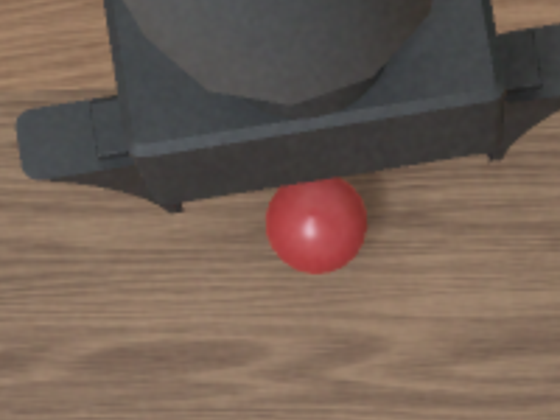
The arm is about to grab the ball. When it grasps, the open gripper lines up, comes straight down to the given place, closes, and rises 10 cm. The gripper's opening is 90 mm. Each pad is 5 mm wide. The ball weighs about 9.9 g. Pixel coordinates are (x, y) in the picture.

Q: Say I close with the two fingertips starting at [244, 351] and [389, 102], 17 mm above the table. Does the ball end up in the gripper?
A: Yes
